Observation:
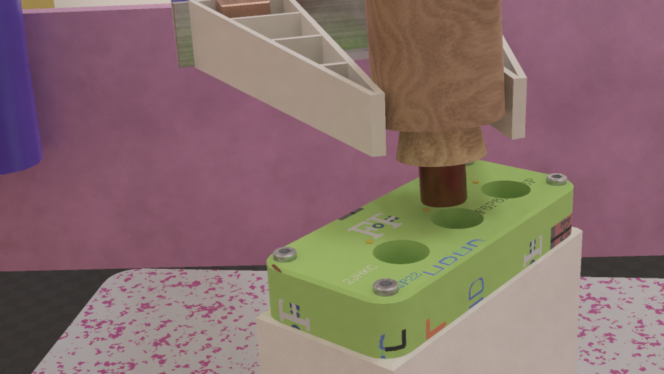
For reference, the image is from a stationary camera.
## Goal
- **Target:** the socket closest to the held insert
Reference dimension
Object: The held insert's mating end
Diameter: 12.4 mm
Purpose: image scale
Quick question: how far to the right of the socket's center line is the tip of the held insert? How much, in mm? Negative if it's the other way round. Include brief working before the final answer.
Bottom at (444, 200), socket at (457, 218)
Gap along the axis ≈ 4.6 mm
Pushed straight in, it lands at (444, 216)
Its miss has a component of 12.9 px to the left
Scale that way ≈ 3.77 px/mm
Offset = 12.9 / 3.77 = 3.4 mm
Answer: -3.4

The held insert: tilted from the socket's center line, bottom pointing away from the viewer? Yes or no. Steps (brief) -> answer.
Bottom at (444, 200)
50 mm back along its center line: (433, 11)
If it were straight, that would be at (442, 13)
The difference has a component of 3.2 px away from the viewer
At about 0.77 px/mm, that's 3.2 / 0.77 = 4.2 mm
Its rear end leans asin(4.2 / 50) = 5° that way, so its bottom points toward the viewer
Answer: No

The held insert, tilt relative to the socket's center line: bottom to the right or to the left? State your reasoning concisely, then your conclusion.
Bottom at (444, 200)
50 mm back along its center line: (433, 11)
If it were straight, that would be at (442, 13)
The difference has a component of 10.0 px to the left
At about 4.02 px/mm, that's 10.0 / 4.02 = 2.5 mm
Its rear end leans asin(2.5 / 50) = 3° that way, so its bottom points to the right
Answer: Right

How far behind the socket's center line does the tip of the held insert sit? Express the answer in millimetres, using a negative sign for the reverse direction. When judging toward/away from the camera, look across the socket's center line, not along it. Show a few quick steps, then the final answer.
Bottom at (444, 200), socket at (457, 218)
Gap along the axis ≈ 4.6 mm
Pushed straight in, it lands at (444, 216)
Its miss has a component of 1.8 px away from the viewer
Scale that way ≈ 1.46 px/mm
Offset = 1.8 / 1.46 = 1.2 mm
Answer: 1.2

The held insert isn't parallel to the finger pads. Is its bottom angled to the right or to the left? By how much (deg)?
Right, 1 degree

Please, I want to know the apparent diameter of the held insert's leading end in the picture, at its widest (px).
44 px

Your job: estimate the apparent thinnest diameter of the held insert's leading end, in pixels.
13 px

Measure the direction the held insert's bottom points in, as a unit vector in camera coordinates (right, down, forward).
[0.09, 0.96, 0.27]

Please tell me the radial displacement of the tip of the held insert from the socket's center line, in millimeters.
3.6 mm

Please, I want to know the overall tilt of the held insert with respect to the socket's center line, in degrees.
6 degrees
